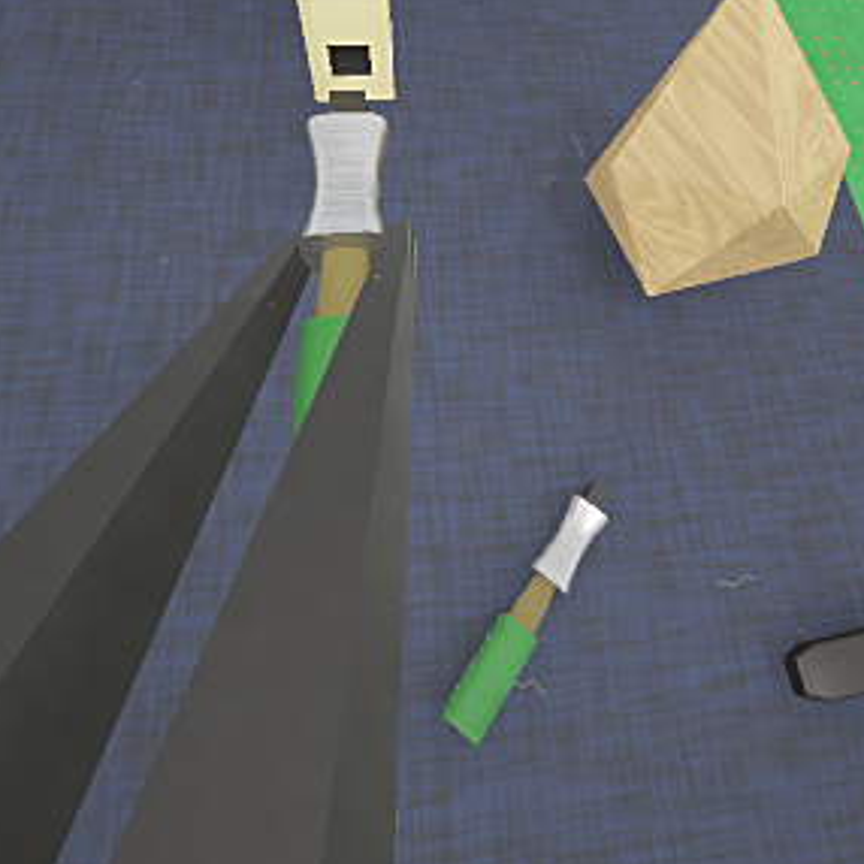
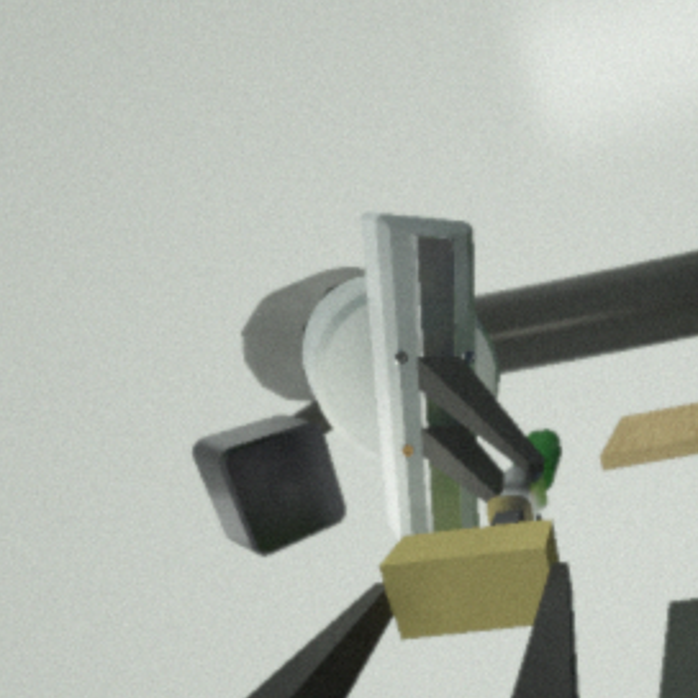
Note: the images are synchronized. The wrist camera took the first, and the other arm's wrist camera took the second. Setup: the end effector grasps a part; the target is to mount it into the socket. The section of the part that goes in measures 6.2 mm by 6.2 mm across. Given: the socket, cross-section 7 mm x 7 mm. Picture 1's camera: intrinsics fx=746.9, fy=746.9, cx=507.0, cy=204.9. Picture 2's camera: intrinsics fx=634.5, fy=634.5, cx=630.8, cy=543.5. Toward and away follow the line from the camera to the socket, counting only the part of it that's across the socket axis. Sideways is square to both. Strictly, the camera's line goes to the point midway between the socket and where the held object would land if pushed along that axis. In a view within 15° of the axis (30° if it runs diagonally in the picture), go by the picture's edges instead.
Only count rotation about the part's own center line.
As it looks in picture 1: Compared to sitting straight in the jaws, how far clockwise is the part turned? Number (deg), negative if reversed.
12
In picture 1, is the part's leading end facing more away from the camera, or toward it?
Away
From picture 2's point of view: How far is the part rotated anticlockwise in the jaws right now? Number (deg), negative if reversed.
12
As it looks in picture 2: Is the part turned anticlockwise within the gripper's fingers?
Yes
